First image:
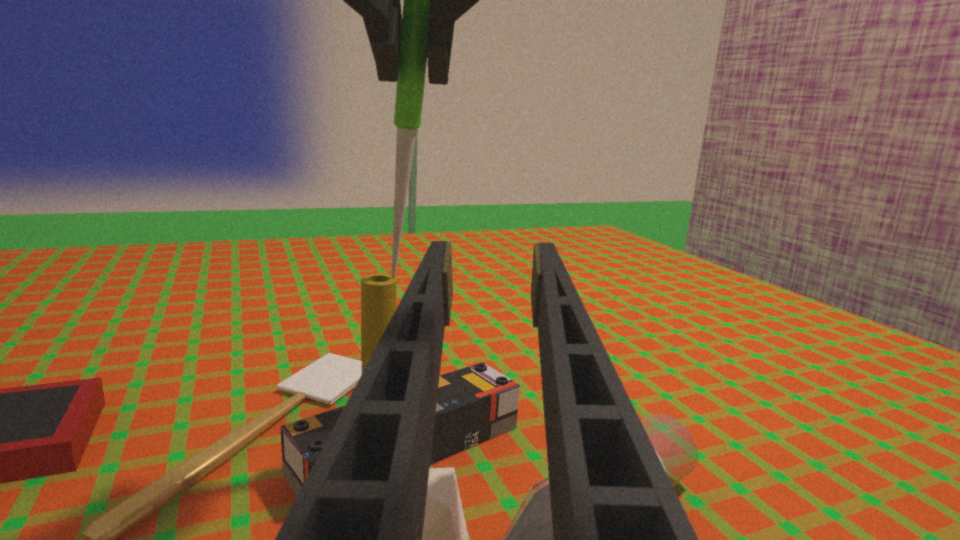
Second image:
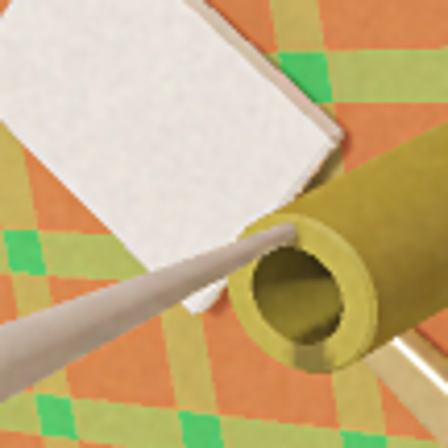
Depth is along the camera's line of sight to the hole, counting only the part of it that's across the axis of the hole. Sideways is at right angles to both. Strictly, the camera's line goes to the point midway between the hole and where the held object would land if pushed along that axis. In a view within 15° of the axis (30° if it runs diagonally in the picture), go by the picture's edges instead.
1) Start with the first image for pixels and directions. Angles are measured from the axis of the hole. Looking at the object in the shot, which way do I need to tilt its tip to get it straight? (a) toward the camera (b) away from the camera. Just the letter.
a
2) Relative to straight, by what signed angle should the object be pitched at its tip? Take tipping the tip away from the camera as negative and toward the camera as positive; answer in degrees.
+2°
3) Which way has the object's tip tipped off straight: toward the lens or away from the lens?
Away from the lens, by 2°.
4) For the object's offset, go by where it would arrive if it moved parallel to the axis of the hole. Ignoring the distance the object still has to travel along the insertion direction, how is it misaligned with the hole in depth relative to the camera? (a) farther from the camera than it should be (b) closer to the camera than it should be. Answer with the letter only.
a
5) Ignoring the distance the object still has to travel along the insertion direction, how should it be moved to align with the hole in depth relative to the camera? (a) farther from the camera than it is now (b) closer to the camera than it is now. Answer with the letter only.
b
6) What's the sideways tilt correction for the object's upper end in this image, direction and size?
Left, 4°
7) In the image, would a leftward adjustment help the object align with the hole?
Yes
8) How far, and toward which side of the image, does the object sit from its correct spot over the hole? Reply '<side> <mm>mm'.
right 4.9mm
